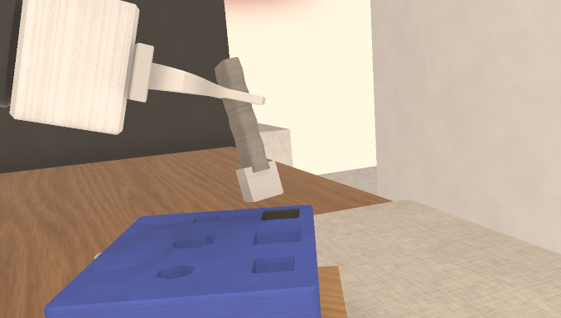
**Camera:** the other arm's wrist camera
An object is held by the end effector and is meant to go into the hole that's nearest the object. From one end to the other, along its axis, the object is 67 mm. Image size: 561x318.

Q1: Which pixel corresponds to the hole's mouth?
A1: [280, 214]

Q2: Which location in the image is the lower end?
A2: [263, 197]

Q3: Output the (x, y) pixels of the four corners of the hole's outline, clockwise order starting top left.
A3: [265, 211], [297, 208], [297, 217], [262, 219]

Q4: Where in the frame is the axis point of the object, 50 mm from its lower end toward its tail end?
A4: [235, 97]

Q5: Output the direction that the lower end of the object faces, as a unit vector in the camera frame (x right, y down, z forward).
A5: [0.25, 0.96, 0.12]

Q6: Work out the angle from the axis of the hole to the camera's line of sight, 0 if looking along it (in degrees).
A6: 75 degrees

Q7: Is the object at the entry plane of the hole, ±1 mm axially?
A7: No

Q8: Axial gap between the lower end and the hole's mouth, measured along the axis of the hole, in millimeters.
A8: 9.3 mm

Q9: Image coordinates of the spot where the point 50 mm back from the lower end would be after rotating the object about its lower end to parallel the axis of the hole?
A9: [254, 94]

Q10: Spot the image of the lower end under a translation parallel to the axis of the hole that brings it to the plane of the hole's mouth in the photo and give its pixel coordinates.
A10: [265, 216]

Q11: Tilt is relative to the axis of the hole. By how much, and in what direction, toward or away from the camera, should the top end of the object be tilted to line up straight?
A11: 8° toward the camera

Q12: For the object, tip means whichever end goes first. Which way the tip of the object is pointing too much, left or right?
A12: It points too much to the right.

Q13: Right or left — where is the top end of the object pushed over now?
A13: It is pushed over to the left.

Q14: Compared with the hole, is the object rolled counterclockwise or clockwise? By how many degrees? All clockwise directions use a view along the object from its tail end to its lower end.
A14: Counterclockwise, 23 degrees

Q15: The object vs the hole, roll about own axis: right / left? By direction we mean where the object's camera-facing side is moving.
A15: Right

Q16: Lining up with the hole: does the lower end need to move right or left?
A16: Right

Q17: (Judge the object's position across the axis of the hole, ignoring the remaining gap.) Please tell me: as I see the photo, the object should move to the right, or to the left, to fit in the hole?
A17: To the right
